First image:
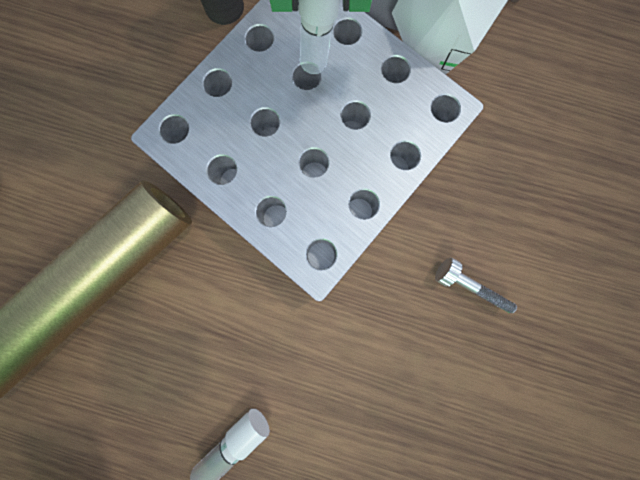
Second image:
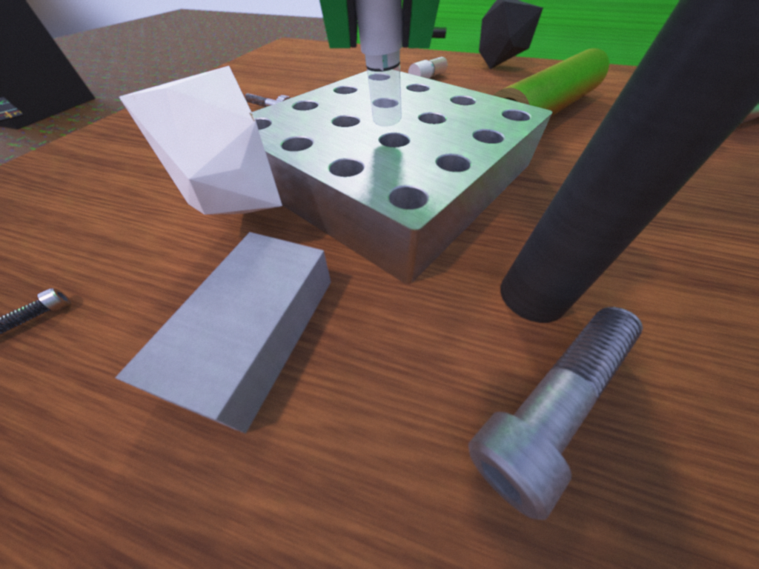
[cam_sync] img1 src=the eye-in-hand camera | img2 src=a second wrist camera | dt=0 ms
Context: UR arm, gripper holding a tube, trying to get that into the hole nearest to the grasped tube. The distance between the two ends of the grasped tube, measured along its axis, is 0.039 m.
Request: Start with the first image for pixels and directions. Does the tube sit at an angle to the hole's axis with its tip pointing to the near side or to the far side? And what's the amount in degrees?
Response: 3 degrees to the near side
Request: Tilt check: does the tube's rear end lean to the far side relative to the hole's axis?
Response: yes
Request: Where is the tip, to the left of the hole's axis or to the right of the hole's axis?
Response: right
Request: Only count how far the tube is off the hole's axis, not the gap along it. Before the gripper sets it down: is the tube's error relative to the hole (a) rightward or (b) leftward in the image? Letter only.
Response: a
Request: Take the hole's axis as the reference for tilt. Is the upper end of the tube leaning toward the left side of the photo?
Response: No
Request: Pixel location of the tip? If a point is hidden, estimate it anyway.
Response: [313, 63]
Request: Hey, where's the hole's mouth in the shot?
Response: [306, 75]
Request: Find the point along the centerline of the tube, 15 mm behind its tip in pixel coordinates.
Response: [316, 31]
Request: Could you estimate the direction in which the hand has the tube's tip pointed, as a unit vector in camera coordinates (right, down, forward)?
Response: [-0.10, 0.15, 0.98]
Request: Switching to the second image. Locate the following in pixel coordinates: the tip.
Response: [387, 120]
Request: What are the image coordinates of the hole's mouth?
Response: [394, 139]
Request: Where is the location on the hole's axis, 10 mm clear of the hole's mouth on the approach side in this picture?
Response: [395, 114]
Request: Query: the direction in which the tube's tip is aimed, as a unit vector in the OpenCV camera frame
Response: [0.10, 0.56, 0.82]
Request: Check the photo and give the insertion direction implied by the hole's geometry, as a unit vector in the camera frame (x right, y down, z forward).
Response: [0.00, 0.61, 0.79]
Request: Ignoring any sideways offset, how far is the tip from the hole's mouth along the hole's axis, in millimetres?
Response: 7.9 mm
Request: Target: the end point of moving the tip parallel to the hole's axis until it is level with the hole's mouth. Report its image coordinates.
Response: [386, 139]
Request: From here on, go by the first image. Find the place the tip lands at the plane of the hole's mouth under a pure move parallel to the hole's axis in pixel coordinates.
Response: [313, 75]
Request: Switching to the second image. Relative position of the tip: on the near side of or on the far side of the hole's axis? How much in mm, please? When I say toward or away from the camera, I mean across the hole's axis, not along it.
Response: 0.2 mm to the near side
